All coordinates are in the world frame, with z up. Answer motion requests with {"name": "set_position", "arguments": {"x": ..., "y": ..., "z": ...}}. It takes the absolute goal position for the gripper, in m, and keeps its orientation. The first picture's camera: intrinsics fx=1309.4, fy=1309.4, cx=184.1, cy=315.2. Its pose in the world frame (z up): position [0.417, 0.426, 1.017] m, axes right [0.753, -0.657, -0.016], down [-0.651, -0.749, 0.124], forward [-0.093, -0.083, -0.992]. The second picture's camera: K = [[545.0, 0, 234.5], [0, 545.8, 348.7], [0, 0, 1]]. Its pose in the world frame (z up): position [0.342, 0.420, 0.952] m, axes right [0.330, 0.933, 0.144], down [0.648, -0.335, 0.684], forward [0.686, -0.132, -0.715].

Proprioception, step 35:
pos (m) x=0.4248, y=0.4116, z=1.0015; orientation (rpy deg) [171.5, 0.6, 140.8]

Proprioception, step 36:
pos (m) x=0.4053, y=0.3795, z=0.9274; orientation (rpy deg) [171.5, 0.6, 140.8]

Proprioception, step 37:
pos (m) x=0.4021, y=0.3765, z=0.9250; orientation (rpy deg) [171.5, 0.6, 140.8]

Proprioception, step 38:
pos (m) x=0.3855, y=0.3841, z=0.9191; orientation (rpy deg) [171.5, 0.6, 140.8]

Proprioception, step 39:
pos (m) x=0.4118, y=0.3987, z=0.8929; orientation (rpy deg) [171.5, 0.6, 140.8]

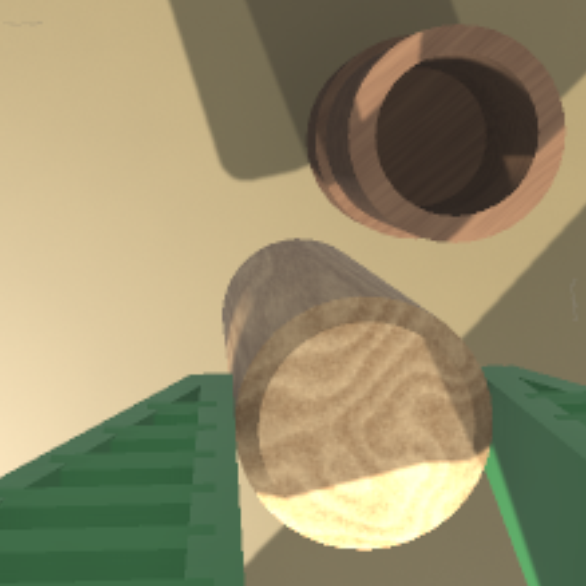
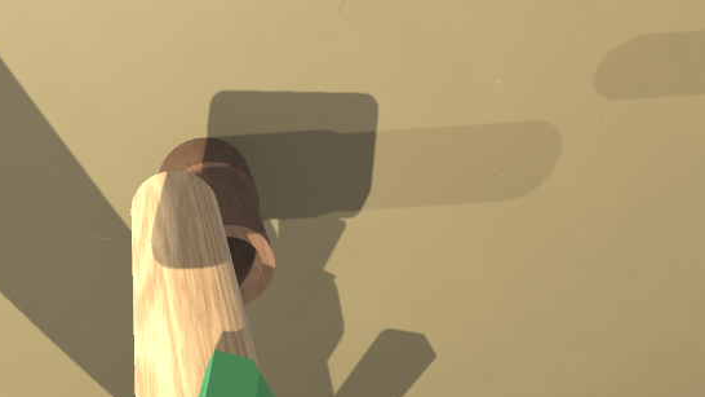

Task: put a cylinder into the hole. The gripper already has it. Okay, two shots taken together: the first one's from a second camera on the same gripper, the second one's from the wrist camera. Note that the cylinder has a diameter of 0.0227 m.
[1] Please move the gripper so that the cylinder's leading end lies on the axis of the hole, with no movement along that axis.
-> {"name": "set_position", "arguments": {"x": 0.4495, "y": 0.4014, "z": 0.8929}}
